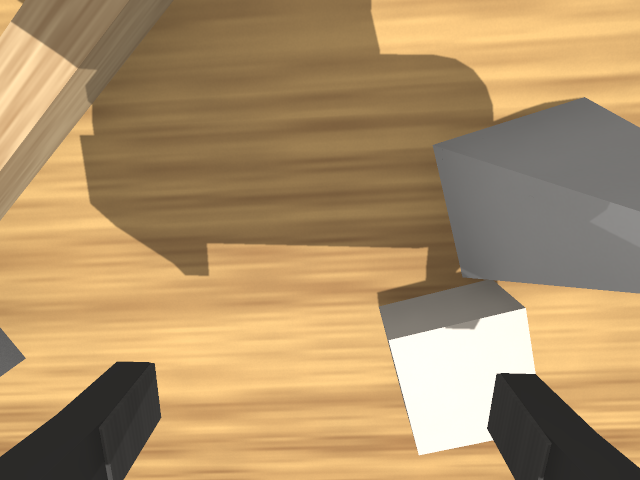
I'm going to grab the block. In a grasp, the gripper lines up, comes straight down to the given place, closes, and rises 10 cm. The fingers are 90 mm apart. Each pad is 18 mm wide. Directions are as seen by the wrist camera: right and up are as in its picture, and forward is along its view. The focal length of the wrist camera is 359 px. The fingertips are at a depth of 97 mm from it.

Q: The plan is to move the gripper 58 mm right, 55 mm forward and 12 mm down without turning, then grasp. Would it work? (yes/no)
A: yes
